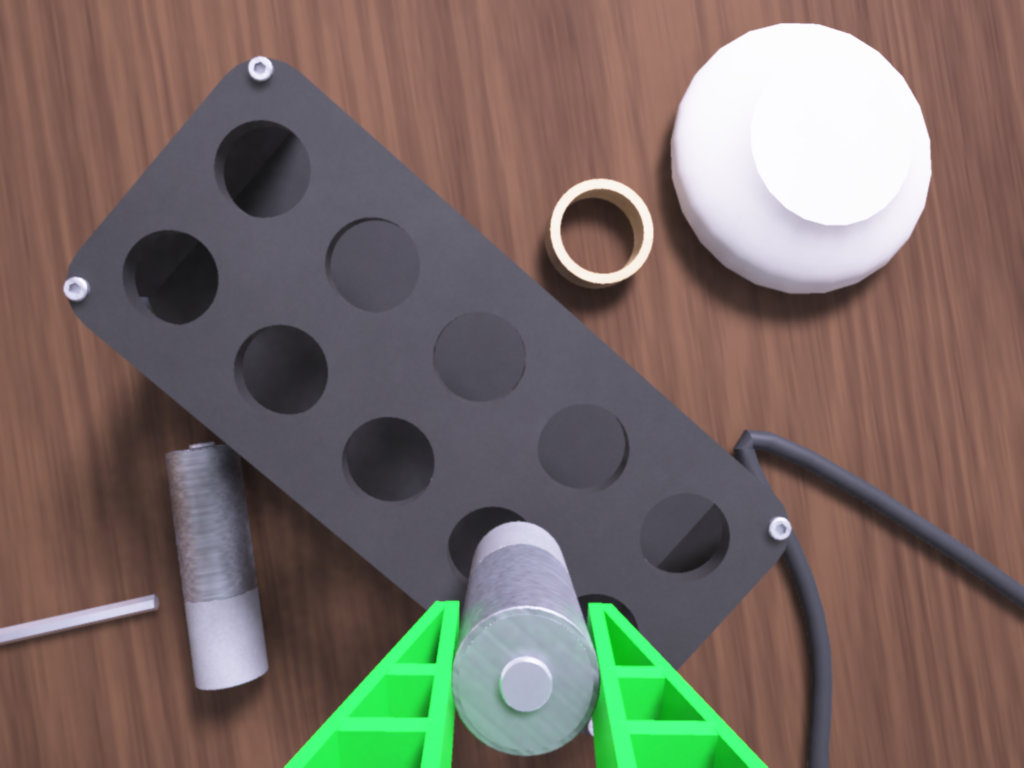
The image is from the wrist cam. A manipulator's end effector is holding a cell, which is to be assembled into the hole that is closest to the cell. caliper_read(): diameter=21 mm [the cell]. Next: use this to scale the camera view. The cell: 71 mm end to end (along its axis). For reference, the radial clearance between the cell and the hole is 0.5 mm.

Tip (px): x=518, y=567
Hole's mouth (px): x=492, y=551
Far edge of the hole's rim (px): x=494, y=595
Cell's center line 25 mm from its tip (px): x=520, y=596
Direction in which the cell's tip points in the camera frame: [-0.01, 0.01, 1.00]
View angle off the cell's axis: 13°
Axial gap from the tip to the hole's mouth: 9.5 mm
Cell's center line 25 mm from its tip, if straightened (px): x=522, y=608
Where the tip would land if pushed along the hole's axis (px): x=516, y=554

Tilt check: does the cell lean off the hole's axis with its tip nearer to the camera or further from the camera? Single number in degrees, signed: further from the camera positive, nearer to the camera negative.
6

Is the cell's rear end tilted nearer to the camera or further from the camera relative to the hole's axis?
Nearer

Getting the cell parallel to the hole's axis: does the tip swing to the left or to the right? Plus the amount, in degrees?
1° left

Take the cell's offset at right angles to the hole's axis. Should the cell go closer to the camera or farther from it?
Closer

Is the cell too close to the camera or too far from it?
Too far
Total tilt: 6°
